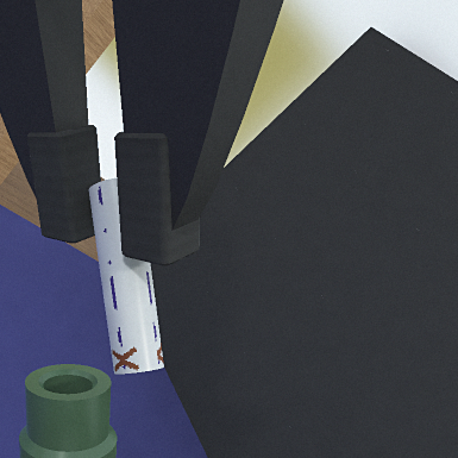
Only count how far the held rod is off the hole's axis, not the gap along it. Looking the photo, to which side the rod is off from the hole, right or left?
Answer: Right

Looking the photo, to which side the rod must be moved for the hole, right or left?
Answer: Left

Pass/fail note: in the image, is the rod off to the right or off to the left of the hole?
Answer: Off to the right

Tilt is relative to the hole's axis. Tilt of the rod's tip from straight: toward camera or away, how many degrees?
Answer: Toward, 19°

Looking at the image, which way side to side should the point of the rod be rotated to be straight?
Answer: Left

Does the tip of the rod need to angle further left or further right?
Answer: Further left

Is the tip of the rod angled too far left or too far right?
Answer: Too far right

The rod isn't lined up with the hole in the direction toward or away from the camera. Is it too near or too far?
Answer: Too near

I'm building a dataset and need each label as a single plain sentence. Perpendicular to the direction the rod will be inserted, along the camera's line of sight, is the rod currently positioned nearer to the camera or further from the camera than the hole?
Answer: It is positioned nearer to the camera.
